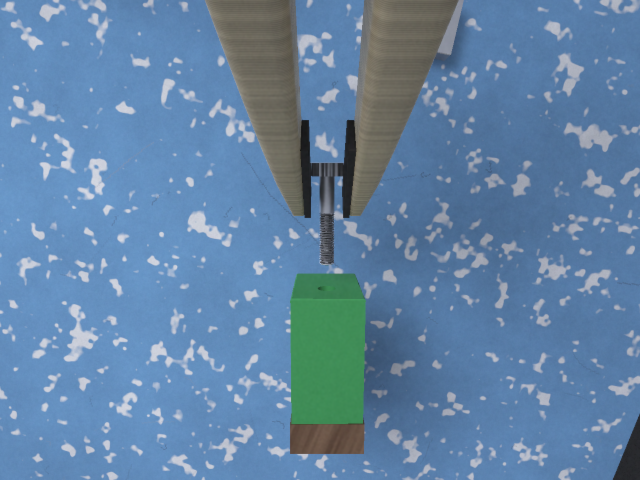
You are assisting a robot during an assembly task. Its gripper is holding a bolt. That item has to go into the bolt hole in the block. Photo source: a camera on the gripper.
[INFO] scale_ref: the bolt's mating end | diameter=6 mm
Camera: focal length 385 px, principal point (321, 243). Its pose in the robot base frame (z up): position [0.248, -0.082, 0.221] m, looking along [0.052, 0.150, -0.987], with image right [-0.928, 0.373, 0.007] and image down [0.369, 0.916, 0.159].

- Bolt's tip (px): (326, 263)
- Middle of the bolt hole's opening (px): (326, 288)
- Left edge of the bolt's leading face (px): (319, 263)
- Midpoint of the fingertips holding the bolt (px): (326, 204)
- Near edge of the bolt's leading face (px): (326, 265)
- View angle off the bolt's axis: 74 deg
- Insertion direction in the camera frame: [0.00, 0.99, 0.16]
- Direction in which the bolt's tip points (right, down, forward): [0.00, 0.97, 0.22]
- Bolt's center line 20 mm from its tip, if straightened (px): (327, 212)
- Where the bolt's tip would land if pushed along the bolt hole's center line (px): (326, 286)

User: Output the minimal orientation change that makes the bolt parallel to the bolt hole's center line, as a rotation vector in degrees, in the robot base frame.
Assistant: [4, -1, 0]

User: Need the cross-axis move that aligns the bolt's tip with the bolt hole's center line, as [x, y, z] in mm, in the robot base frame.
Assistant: [0.1, 0.0, 3.5]

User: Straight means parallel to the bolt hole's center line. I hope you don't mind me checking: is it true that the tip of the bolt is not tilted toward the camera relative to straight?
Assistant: Yes

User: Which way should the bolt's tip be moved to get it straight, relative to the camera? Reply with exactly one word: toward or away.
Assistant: toward

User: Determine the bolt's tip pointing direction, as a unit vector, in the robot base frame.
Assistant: [0.37, 0.93, -0.07]

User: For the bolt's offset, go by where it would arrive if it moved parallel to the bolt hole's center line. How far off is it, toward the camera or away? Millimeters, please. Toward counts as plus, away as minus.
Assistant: -3.5 mm

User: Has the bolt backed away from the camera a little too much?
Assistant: Yes
